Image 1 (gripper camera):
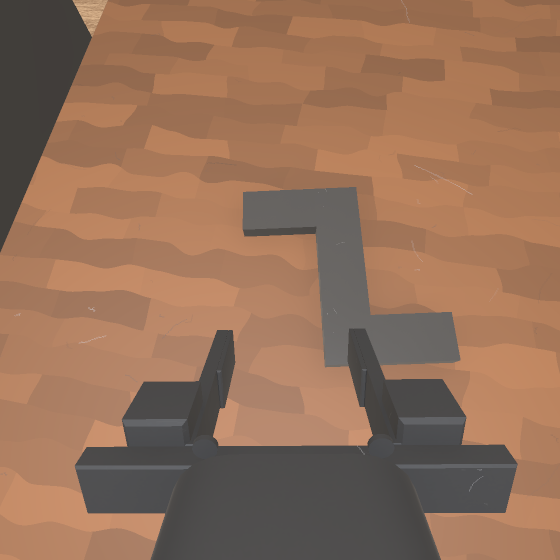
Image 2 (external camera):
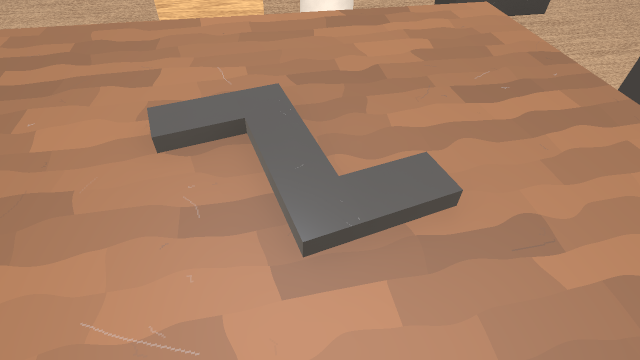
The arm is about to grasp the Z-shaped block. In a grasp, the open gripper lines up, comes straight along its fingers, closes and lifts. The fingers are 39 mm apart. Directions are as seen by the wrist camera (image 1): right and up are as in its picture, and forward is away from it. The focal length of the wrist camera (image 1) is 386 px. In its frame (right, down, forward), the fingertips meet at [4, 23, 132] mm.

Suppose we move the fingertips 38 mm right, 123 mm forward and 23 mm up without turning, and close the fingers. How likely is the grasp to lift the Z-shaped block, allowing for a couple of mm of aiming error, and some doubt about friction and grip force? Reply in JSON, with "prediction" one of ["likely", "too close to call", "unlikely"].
{"prediction": "likely"}

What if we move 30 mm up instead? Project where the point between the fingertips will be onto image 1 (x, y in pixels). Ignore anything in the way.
[290, 258]

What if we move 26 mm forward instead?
[288, 334]

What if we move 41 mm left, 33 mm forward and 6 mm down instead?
[192, 347]
